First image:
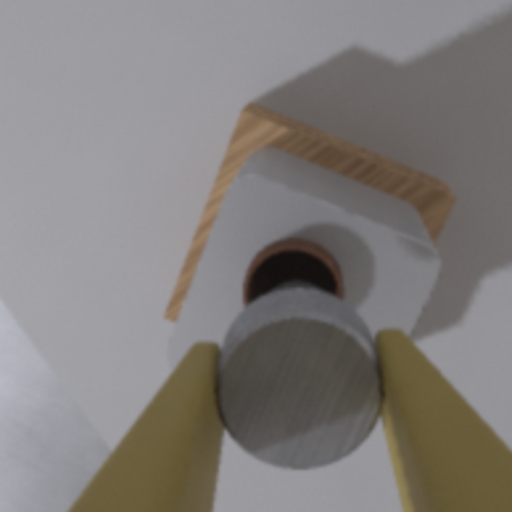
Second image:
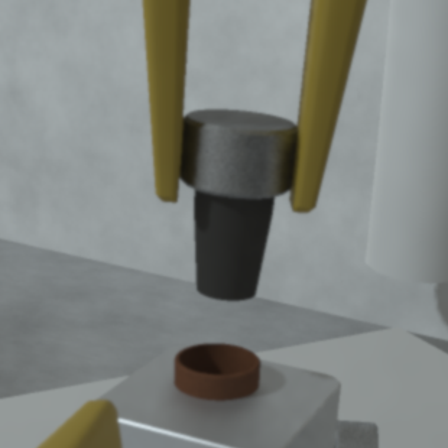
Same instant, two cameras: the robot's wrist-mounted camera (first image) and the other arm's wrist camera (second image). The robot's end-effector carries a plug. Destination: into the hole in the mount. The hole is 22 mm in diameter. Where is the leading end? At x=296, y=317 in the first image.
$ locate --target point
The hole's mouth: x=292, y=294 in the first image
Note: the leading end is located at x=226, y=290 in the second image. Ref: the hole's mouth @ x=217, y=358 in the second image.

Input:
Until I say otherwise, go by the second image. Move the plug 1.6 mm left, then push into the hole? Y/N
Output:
No. Tilt the plug's rear end 2° left, pivoting on its leading end. Then make that move, and slide it straight in.
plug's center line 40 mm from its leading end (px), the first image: x=298, y=382
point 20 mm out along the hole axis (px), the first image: x=289, y=318
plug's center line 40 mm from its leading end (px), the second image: x=239, y=142
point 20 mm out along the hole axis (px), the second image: x=220, y=291
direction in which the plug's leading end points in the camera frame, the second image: [-0.09, 0.90, 0.43]
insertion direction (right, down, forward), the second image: [-0.05, 0.90, 0.44]
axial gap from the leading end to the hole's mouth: 20.2 mm
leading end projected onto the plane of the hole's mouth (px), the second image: x=223, y=358
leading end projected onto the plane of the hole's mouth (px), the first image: x=299, y=293
